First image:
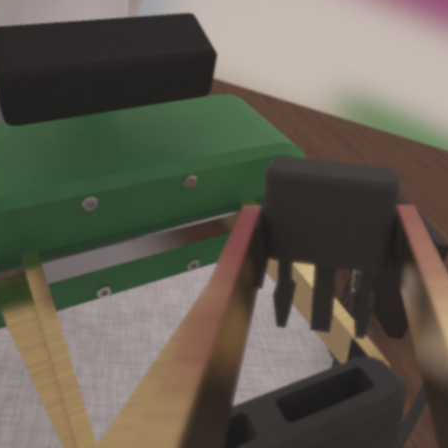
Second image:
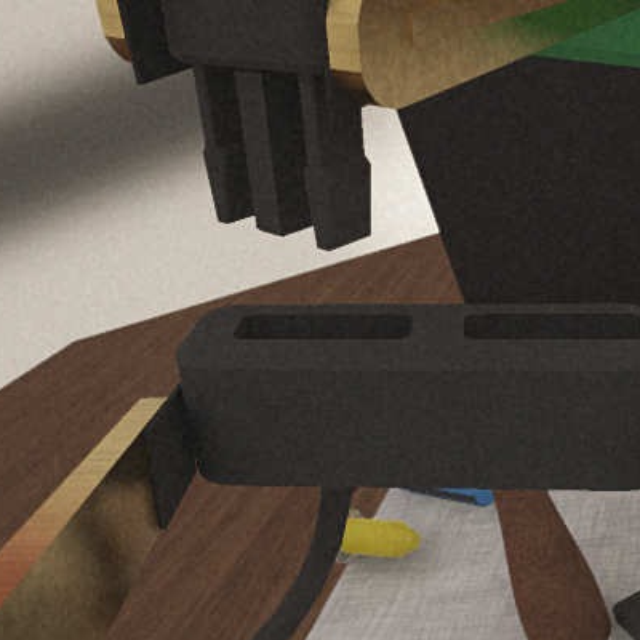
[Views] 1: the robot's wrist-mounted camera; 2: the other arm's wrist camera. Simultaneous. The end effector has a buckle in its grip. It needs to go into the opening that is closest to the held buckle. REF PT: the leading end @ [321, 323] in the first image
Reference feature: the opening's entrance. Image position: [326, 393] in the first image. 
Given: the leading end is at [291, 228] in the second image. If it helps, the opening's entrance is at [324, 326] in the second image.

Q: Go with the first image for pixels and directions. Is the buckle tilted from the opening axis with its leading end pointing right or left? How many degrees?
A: 1.1 degrees left
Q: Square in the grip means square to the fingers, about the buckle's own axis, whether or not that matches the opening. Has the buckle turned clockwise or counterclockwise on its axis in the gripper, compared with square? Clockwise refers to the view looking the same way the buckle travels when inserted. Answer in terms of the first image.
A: Clockwise
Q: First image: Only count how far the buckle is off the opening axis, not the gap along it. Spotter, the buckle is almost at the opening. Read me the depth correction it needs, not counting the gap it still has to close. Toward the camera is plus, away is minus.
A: +6.0 mm
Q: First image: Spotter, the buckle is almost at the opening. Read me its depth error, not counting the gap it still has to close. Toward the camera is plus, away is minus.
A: -6.0 mm
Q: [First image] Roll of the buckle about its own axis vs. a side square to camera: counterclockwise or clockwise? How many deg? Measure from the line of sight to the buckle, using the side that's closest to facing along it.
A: 5.1 degrees clockwise
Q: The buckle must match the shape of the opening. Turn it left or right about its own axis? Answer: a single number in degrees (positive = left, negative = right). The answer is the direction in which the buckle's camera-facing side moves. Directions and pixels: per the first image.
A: -37.4
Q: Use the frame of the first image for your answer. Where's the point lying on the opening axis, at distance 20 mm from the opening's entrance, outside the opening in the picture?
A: [330, 326]
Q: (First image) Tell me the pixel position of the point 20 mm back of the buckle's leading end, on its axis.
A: [327, 251]
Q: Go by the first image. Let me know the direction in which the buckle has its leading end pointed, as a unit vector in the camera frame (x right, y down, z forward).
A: [-0.06, 0.89, 0.44]
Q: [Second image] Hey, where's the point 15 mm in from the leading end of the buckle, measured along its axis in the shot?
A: [275, 97]
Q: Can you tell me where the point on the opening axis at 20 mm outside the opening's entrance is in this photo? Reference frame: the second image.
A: [309, 179]
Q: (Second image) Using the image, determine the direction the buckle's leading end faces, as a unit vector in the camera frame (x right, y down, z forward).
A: [0.05, 0.87, 0.49]
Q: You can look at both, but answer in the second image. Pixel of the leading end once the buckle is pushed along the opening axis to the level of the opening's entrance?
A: [304, 346]
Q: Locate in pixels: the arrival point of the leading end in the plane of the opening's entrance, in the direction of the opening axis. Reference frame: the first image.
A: [319, 373]
